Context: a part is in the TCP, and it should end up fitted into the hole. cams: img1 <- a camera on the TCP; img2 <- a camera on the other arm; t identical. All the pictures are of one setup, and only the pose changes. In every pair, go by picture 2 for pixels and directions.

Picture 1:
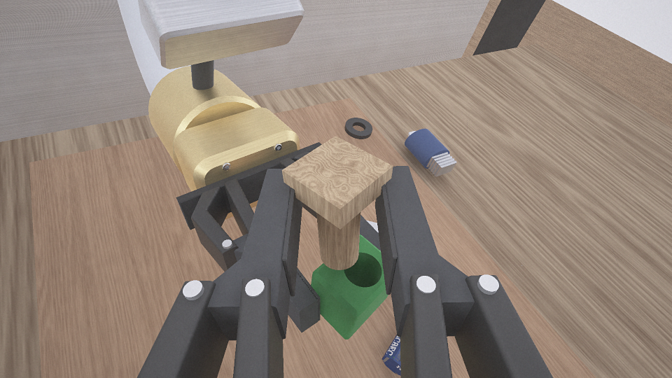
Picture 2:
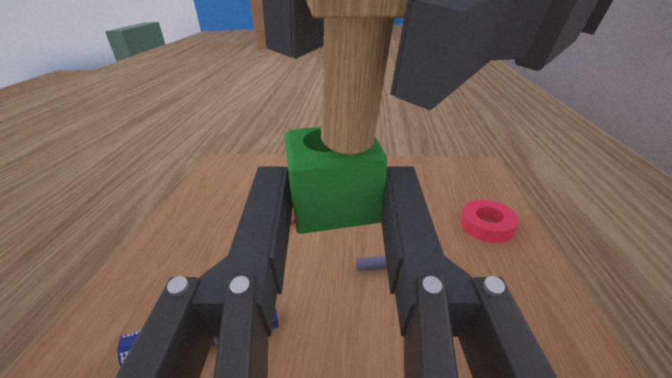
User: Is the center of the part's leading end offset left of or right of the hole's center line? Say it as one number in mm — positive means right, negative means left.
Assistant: 6.5
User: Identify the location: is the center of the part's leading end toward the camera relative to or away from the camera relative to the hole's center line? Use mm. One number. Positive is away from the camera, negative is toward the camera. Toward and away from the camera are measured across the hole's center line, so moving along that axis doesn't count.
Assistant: -9.2
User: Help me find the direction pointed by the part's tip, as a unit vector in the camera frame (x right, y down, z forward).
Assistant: [-0.05, 0.71, 0.70]

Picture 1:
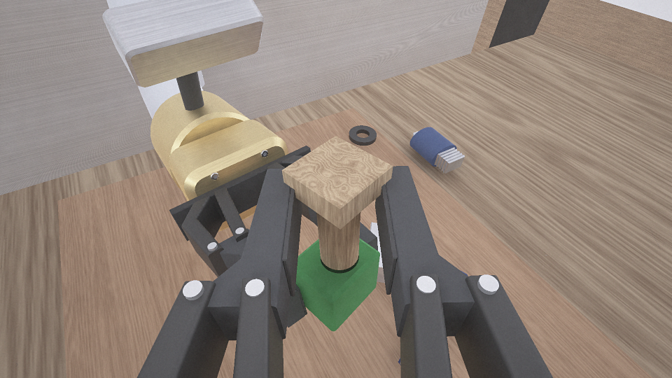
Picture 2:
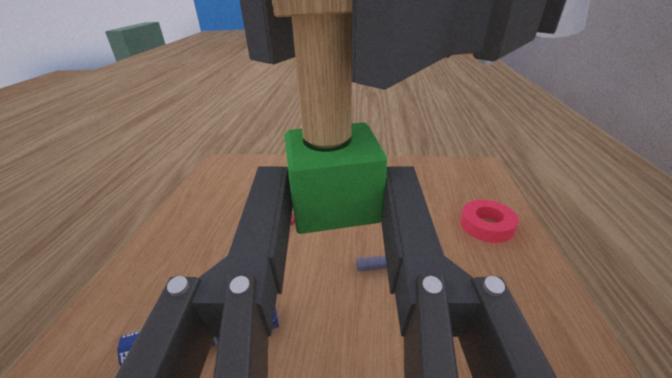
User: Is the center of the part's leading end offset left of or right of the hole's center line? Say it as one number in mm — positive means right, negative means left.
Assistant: 0.0
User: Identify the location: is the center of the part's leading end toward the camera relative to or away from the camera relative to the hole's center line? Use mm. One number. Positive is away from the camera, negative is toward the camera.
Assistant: 0.0
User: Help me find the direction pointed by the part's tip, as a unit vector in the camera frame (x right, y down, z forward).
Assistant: [0.02, 0.80, 0.60]
